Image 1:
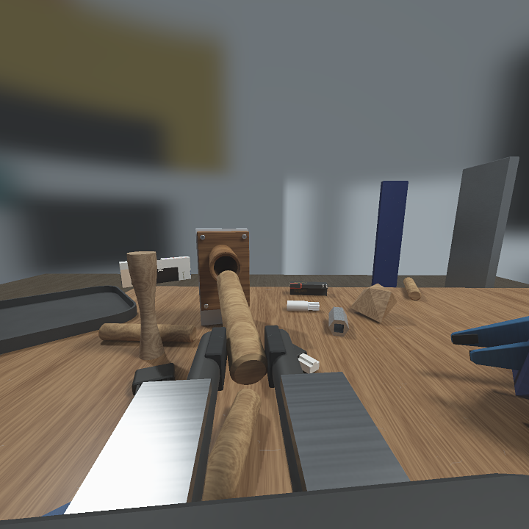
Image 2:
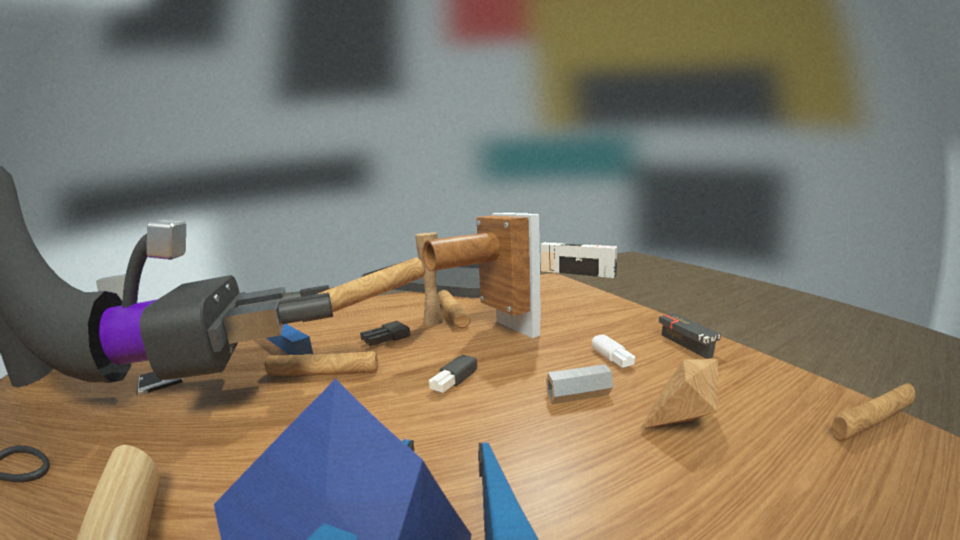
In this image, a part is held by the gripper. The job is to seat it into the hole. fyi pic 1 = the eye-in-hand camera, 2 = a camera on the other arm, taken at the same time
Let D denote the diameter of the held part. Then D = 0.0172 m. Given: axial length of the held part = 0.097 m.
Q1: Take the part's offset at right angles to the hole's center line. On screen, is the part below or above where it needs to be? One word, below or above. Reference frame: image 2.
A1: below
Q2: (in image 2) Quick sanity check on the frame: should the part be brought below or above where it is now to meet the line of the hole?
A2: Above
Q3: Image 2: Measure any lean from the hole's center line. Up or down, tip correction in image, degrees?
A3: Down 10.4°
